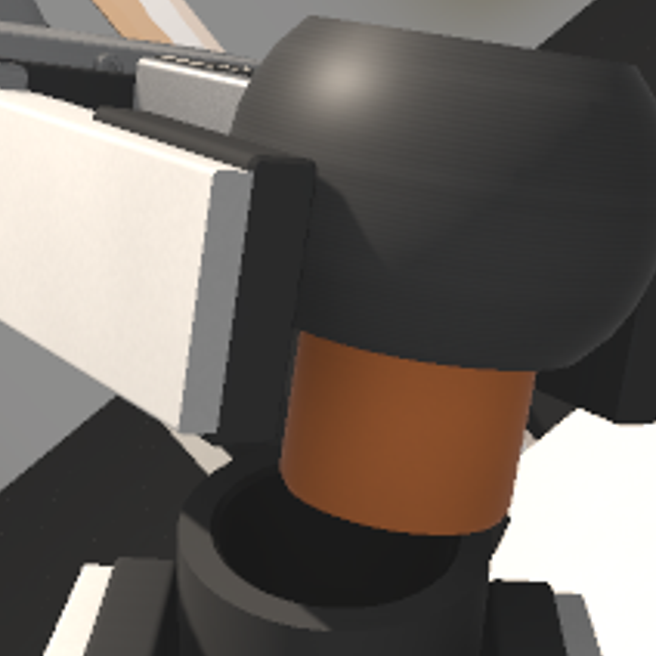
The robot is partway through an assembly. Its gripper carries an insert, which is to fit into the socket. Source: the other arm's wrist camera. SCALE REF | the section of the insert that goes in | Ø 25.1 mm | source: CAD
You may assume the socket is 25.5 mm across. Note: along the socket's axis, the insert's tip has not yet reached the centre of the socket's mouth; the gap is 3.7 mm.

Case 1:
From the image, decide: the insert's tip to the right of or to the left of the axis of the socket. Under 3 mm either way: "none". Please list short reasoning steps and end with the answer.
Tip at (393, 492), socket at (335, 526)
Gap along the axis ≈ 3.7 mm
Pushed straight in, it lands at (391, 520)
Its miss has a component of 55.2 px right
Scale that way ≈ 9.24 px/mm
Offset = 55.2 / 9.24 = 6.0 mm
Final answer: Right

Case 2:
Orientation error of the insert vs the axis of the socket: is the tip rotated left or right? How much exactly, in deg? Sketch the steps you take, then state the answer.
Tip at (393, 492)
30 mm back along its center line: (440, 218)
If it were straight, that would be at (413, 239)
The difference has a component of 28.2 px right
At about 9.98 px/mm, that's 28.2 / 9.98 = 2.8 mm
Its rear end leans asin(2.8 / 30) = 5° that way, so its tip points left
Final answer: Left, 5°

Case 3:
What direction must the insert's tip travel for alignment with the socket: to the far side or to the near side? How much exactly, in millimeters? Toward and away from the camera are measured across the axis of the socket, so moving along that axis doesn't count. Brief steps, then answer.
Tip at (393, 492), socket at (335, 526)
Gap along the axis ≈ 3.7 mm
Pushed straight in, it lands at (391, 520)
Its miss has a component of 10.6 px to the far side
Scale that way ≈ 5.52 px/mm
Offset = 10.6 / 5.52 = 1.9 mm
Final answer: Near side, 1.9 mm

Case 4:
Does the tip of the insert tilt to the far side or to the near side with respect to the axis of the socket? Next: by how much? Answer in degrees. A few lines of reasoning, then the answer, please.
If it were straight, the insert would be seen about 55° from end-on
It's seen about 72° from end-on
Its rear end leans 72 - 55 = 17° to the far side, so its tip points to the near side
Final answer: Near side, 17°

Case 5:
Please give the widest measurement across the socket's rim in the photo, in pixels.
236 px

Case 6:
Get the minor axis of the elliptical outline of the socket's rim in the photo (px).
141 px

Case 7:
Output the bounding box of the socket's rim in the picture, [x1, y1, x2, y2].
[217, 460, 452, 603]

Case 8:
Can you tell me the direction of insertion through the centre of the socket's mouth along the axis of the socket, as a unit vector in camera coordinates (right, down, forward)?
[-0.04, 0.88, 0.47]

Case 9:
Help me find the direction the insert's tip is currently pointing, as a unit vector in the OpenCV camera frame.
[-0.15, 0.97, 0.20]
